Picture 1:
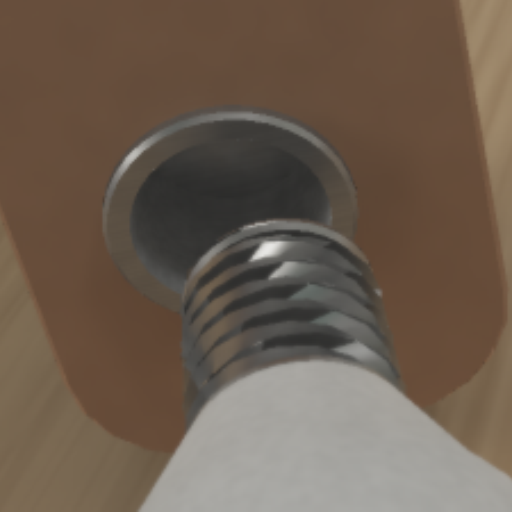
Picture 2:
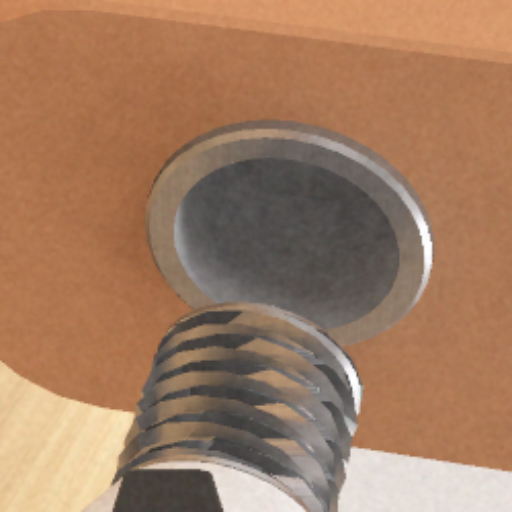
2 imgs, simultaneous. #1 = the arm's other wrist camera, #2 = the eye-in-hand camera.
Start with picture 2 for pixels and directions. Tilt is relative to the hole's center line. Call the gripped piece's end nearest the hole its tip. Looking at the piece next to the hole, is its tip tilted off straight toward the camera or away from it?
Its tip is tilted off toward the camera.
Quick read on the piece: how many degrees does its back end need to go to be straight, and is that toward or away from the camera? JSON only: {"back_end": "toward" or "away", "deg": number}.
{"back_end": "toward", "deg": 2.4}
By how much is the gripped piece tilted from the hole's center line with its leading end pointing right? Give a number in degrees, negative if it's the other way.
+0.9
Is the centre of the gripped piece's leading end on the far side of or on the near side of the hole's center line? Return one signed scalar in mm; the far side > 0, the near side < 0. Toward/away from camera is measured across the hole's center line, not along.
+3.1
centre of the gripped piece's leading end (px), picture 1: (278, 293)
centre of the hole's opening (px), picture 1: (231, 224)
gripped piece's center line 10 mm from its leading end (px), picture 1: (294, 400)
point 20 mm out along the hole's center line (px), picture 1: (238, 423)
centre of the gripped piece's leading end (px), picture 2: (259, 372)
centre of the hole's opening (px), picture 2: (285, 247)
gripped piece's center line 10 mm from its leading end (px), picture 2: (226, 489)
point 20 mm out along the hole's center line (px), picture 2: (228, 465)
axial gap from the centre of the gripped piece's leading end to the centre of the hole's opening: 8.8 mm
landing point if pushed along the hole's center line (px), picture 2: (283, 281)
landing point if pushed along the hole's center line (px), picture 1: (272, 216)
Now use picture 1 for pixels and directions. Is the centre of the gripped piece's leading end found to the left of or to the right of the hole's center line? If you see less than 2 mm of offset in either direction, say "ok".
right
